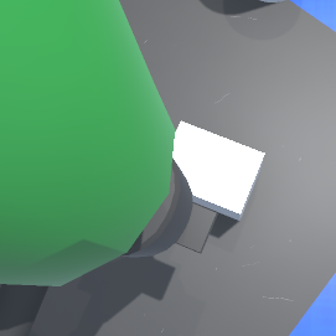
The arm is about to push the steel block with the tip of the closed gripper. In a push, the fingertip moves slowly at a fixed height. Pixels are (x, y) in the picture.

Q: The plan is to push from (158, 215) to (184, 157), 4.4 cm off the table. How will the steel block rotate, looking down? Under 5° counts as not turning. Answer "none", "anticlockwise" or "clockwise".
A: clockwise
